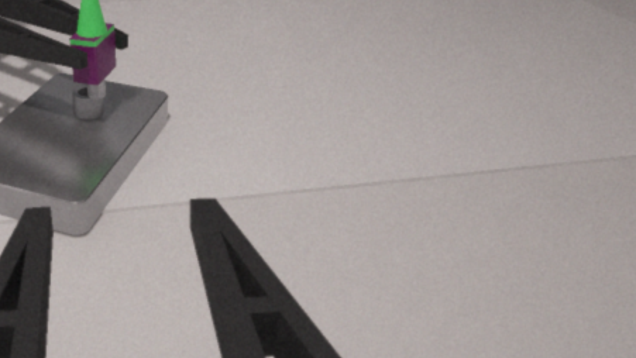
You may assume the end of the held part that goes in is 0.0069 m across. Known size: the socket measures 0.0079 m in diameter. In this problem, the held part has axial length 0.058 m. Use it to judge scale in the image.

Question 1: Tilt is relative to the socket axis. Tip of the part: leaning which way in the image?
Right
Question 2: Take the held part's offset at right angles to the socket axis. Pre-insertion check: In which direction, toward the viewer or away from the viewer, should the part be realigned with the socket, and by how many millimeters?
Away from the viewer, 7 mm
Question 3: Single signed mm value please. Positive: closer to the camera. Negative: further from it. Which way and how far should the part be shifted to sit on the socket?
-7
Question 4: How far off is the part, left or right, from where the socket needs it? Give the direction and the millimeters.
3 mm right
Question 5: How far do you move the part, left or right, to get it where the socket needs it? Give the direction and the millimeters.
3 mm left
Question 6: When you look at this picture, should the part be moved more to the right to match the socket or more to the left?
left
